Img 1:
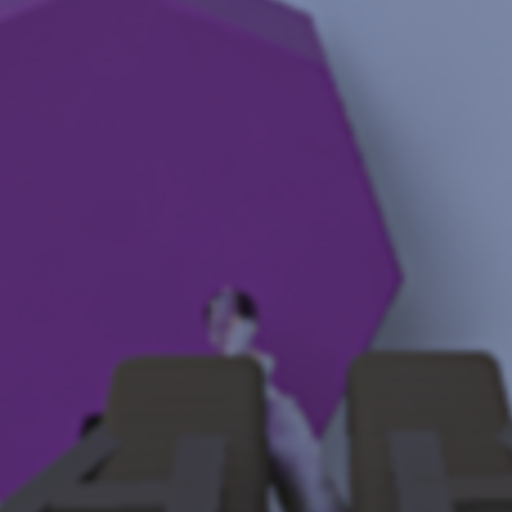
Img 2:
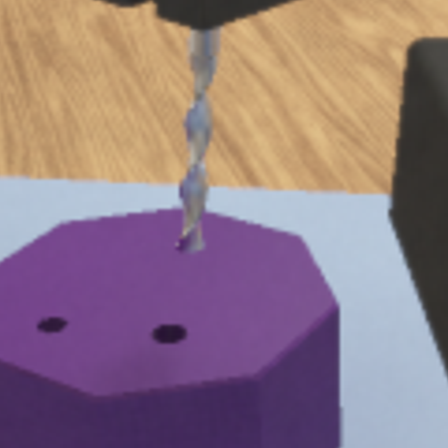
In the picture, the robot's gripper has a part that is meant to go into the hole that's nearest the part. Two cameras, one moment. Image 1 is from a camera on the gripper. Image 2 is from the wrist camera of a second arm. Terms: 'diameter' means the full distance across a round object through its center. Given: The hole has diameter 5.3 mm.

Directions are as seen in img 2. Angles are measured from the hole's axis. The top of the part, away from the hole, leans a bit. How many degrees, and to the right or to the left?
7° to the right
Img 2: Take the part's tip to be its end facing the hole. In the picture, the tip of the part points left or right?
left
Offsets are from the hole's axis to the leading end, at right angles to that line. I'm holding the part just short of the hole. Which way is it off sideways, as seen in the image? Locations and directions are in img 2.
Right.
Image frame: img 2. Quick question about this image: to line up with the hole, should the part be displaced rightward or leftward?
It should be displaced leftward.
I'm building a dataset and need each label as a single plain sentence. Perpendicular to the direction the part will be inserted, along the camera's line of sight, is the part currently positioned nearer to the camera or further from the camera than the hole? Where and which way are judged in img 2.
It is positioned further from the camera.
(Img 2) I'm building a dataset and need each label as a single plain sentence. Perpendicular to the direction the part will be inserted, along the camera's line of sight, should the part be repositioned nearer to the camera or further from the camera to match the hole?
It should be repositioned nearer to the camera.
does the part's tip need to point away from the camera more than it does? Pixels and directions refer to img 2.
no
